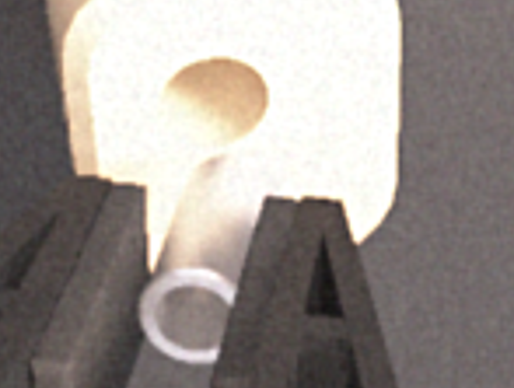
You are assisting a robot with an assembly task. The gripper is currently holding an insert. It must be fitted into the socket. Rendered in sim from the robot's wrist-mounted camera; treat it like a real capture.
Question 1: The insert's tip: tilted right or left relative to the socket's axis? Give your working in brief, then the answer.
Tip at (233, 197)
10 mm back along its center line: (209, 274)
If it were straight, that would be at (260, 289)
The difference has a component of 44.9 px left
At about 15.08 px/mm, that's 44.9 / 15.08 = 3.0 mm
Its tail end leans asin(3.0 / 10) = 17° that way, so its tip points right
=> Right

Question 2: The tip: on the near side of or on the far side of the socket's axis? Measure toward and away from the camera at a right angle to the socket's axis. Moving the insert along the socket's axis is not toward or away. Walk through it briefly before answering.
Tip at (233, 197), socket at (213, 103)
Gap along the axis ≈ 8.1 mm
Pushed straight in, it lands at (214, 132)
Its miss has a component of 28.2 px to the far side
Scale that way ≈ 10.5 px/mm
Offset = 28.2 / 10.5 = 2.7 mm
=> Far side

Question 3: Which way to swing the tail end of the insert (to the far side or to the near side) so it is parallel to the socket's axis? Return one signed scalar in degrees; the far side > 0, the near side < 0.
13
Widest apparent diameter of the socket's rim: 115 px
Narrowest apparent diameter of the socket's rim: 91 px
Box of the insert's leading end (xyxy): [183, 154, 284, 240]
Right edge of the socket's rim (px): (268, 87)
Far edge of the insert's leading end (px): (243, 240)
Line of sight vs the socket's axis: 37°
